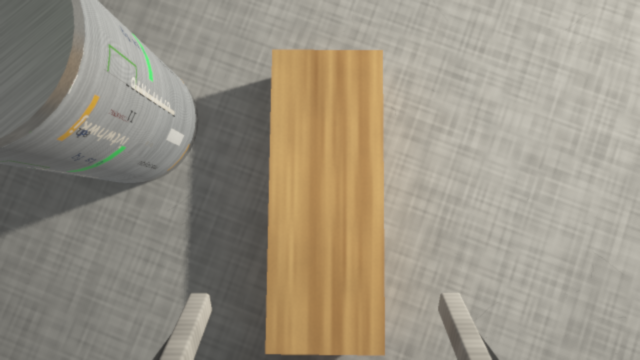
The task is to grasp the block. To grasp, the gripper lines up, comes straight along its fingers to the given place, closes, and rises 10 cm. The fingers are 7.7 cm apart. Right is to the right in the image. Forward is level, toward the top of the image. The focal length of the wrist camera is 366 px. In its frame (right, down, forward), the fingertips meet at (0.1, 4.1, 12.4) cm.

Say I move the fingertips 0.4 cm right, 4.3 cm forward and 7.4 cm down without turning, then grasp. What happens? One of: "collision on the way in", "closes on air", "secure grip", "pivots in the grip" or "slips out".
secure grip

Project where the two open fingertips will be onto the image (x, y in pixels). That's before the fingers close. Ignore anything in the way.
(260, 190) and (401, 189)
